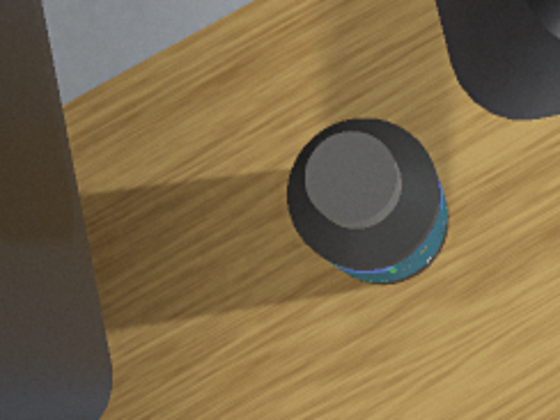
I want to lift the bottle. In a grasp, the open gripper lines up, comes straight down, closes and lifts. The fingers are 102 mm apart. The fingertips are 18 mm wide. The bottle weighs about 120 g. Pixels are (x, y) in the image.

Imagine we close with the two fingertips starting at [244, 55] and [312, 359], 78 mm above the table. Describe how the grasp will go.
It slips out as the fingers close.
